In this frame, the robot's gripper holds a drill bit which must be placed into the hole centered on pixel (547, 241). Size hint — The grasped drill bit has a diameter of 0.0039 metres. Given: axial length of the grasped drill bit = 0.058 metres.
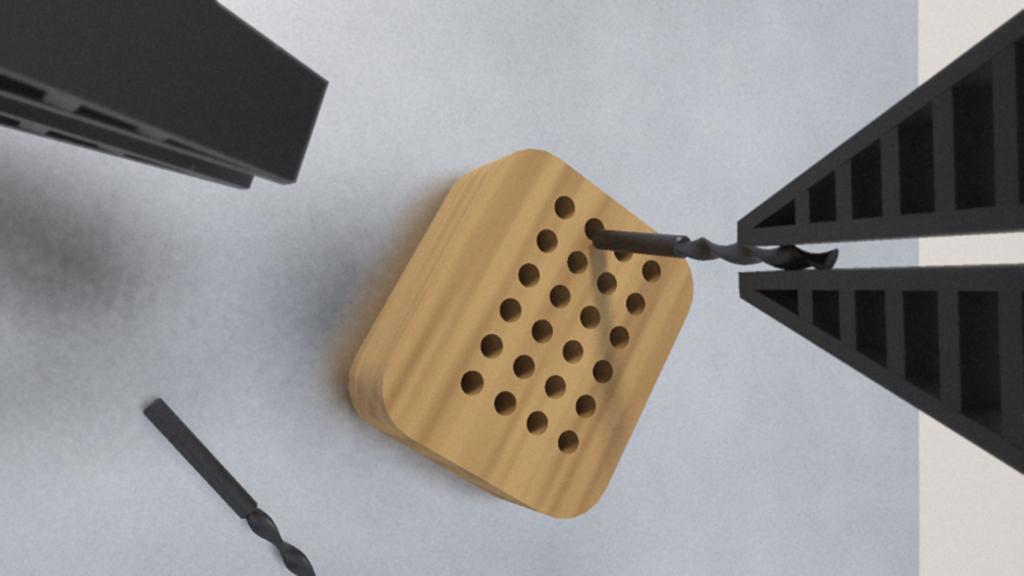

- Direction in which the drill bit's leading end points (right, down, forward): [-0.45, -0.10, 0.89]
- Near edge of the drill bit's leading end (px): [591, 241]
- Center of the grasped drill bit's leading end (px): [599, 239]
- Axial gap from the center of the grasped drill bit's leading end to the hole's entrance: 1.3 mm
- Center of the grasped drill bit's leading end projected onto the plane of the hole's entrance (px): [596, 240]
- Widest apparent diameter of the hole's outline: 24 px
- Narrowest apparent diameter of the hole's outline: 21 px
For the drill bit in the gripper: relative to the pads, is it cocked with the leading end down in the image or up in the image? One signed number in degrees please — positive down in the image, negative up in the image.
-6
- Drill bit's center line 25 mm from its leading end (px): [680, 246]
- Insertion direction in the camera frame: [-0.44, 0.05, 0.90]
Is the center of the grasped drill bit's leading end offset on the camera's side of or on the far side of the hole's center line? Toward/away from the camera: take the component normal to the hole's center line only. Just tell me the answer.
Far side
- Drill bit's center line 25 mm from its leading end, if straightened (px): [679, 223]
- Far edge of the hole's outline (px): [557, 239]
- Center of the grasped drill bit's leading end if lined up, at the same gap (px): [550, 240]
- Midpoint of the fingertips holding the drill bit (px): [766, 258]
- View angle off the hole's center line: 29°
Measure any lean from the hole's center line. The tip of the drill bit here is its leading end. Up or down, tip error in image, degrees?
Up 9°
